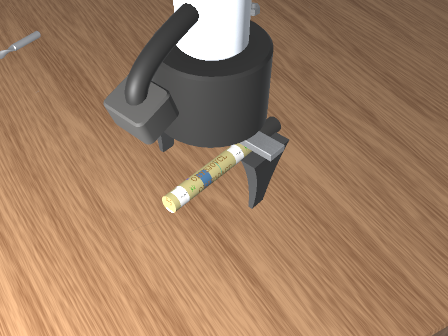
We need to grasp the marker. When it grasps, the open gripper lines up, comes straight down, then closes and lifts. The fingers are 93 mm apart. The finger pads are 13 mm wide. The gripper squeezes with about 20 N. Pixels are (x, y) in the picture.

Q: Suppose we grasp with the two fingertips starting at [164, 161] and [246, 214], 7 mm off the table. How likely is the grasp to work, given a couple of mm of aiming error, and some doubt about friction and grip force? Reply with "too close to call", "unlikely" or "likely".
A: likely
